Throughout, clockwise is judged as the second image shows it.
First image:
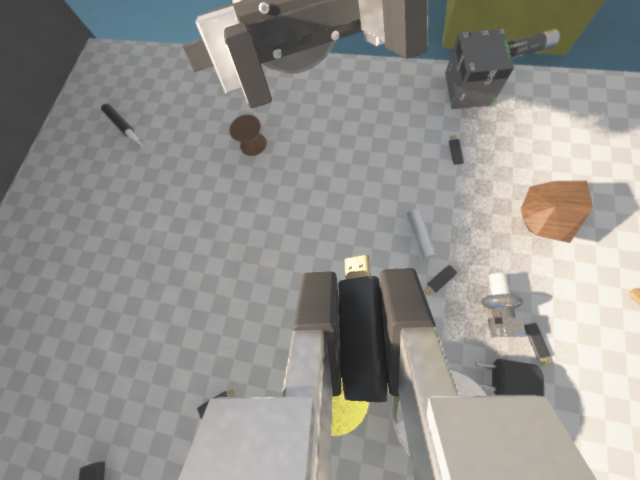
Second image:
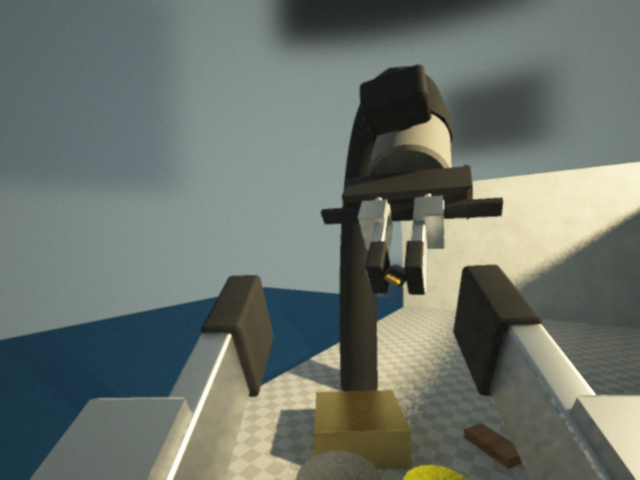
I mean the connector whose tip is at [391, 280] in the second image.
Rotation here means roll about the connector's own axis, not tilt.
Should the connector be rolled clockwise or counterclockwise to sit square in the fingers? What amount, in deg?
Counterclockwise, 27 degrees
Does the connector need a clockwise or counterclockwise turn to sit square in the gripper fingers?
Counterclockwise
